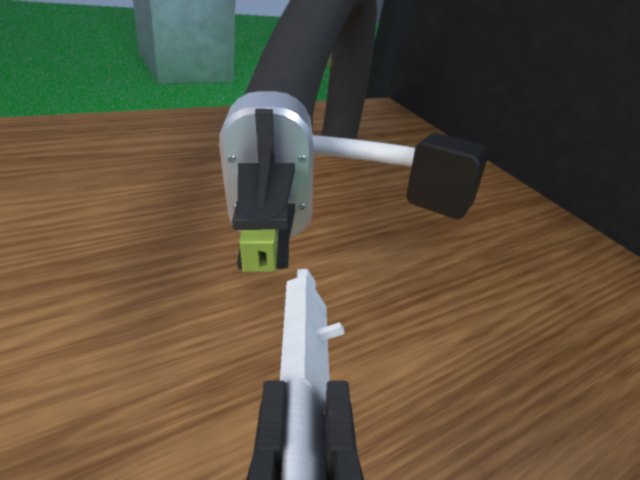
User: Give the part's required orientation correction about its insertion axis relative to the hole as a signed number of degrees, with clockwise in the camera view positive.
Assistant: 26°
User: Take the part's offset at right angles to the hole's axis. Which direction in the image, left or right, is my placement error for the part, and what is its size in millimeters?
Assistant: Right, 19.7 mm
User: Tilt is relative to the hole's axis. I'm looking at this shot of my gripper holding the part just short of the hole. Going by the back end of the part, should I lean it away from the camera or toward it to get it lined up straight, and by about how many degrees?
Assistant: Toward the camera, 2°
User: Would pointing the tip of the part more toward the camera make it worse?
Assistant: Yes
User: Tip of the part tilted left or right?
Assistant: Right
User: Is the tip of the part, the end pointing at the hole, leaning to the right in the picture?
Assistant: Yes
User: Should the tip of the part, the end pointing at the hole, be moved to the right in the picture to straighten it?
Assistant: No
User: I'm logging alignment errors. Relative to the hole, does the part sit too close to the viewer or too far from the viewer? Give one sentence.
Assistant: It sits too close to the viewer.
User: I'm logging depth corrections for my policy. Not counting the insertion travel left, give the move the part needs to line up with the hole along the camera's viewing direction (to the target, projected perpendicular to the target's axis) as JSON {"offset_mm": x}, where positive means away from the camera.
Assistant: {"offset_mm": 13.6}
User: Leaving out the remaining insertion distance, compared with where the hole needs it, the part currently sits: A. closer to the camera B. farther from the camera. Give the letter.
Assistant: A
